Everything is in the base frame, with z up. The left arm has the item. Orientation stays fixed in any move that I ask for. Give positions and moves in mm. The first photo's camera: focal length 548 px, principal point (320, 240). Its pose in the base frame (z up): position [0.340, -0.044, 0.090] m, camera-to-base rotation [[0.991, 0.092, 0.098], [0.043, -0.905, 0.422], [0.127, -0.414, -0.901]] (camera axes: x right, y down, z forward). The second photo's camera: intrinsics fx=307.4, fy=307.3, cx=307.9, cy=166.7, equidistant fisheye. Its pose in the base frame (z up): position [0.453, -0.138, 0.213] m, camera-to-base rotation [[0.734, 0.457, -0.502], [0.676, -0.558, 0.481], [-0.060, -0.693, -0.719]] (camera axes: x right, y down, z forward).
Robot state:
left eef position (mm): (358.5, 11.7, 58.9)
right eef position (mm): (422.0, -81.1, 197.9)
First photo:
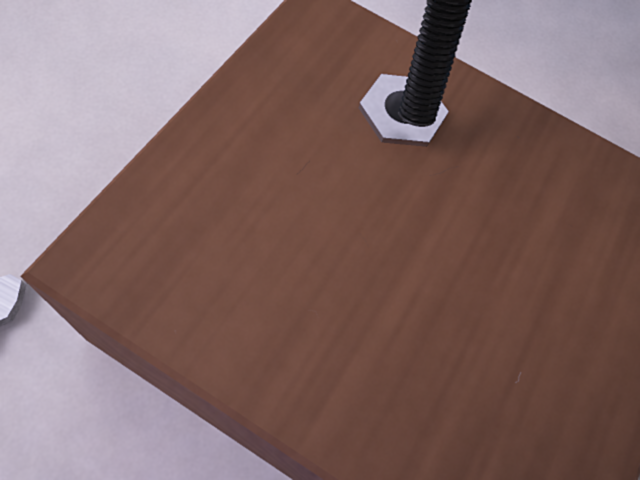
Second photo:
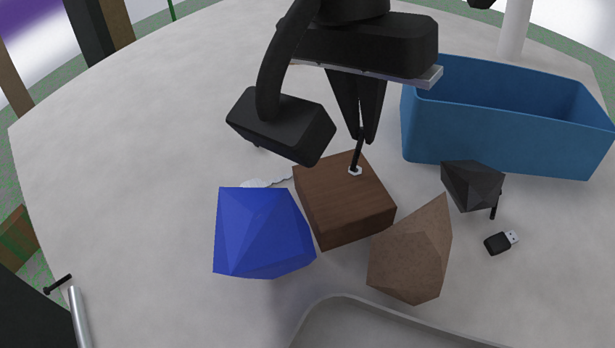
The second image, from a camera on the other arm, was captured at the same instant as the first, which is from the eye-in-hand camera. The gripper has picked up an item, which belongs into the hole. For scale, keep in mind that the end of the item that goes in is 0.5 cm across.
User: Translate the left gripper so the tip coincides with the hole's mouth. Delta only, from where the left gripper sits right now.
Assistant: (-0.4, 4.8, -4.0)

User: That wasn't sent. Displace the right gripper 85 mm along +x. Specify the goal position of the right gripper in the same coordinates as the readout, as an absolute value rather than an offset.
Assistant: (507.0, -81.1, 197.9)
